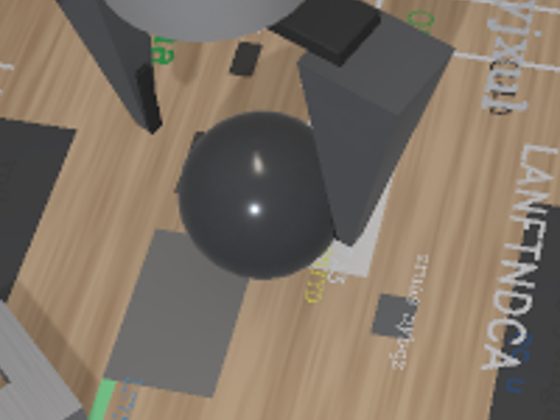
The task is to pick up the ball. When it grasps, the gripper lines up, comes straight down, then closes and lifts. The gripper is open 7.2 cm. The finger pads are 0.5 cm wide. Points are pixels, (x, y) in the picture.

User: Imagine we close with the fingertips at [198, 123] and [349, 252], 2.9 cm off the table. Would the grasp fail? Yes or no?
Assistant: No
